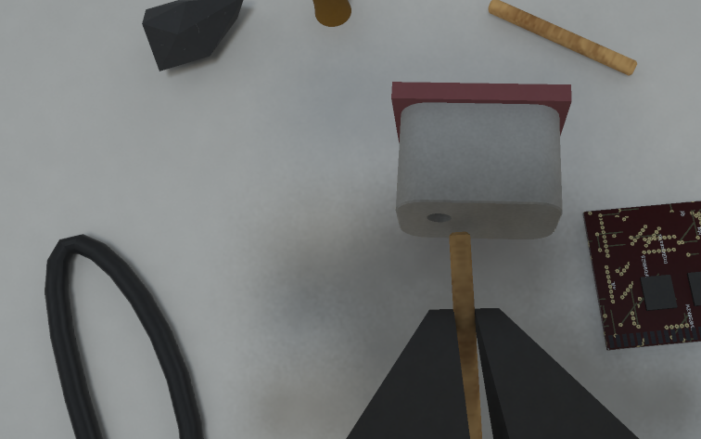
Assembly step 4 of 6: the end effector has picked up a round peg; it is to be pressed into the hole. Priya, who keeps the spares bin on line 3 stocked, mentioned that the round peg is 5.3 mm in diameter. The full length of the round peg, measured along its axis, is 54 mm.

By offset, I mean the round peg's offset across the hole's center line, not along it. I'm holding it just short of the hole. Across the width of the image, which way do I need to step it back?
To the left.

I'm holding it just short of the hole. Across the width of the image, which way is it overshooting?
To the right.

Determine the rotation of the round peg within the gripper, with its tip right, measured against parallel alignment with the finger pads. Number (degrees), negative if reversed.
-2

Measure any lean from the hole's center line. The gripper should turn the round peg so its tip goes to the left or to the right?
So the tip goes to the right.

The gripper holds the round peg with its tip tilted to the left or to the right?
The tip is tilted to the left.

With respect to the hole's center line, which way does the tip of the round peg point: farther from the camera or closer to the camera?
closer

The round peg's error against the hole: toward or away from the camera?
Away
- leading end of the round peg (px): [459, 232]
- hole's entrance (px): [439, 217]
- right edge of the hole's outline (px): [451, 218]
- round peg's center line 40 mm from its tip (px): [469, 396]
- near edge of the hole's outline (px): [439, 213]
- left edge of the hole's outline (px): [426, 217]
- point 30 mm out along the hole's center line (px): [435, 341]
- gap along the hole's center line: 2 mm
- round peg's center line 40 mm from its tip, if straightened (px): [455, 399]
